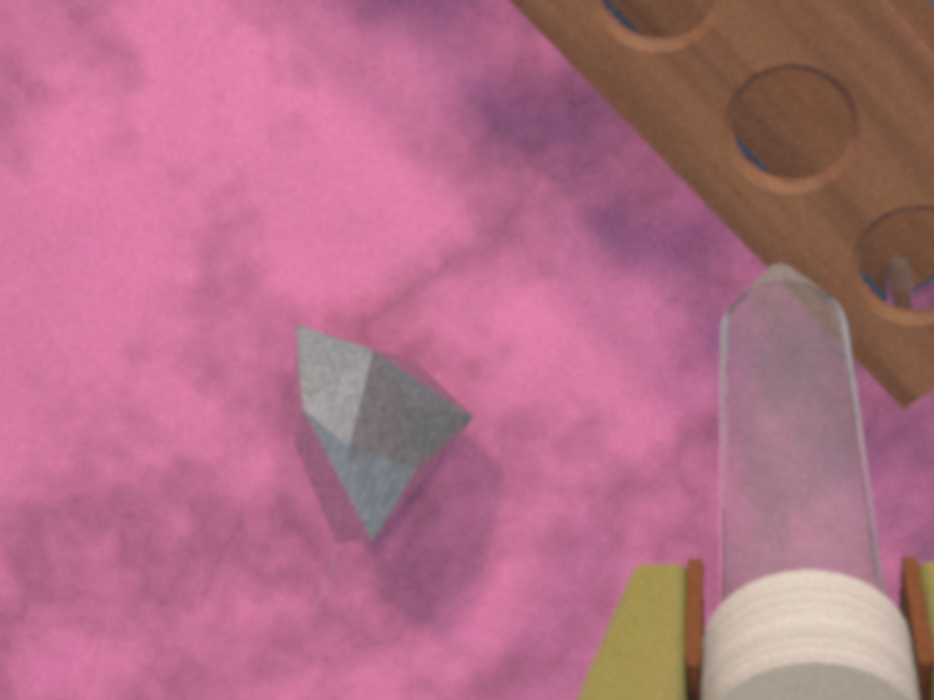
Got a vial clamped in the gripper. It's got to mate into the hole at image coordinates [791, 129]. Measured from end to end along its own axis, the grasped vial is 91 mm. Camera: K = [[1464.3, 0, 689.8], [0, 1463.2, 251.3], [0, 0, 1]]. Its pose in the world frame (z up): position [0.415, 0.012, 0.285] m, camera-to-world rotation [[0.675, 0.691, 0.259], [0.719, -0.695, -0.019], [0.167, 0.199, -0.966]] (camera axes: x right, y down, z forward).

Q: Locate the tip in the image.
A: (779, 276)

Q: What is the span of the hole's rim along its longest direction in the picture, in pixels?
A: 120

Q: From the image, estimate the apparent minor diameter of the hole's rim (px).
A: 112

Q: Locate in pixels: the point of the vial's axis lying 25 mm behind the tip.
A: (785, 367)

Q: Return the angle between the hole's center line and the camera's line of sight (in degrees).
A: 20

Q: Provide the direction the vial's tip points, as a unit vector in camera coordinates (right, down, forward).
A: [0.02, -0.49, 0.87]

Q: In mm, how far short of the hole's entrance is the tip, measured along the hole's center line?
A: 18 mm

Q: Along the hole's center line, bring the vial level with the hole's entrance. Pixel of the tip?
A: (782, 227)

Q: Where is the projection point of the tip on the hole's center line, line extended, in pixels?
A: (788, 172)

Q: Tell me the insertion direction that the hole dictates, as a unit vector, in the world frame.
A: [0.00, 0.33, -0.94]

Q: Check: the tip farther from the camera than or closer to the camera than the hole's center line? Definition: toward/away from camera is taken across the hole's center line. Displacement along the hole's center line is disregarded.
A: farther

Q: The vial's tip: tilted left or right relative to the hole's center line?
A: left

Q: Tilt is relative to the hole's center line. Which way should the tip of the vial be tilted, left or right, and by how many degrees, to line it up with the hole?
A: Right, 4 degrees

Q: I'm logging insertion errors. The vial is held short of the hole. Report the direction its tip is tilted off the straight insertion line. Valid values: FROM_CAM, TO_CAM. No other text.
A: TO_CAM

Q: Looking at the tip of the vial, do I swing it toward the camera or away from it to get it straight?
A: Away

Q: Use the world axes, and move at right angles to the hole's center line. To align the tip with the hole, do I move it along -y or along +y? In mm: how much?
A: 12 mm +y

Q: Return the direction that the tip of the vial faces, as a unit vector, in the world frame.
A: [-0.10, 0.34, -0.94]

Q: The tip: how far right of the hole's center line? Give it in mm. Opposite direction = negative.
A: 0
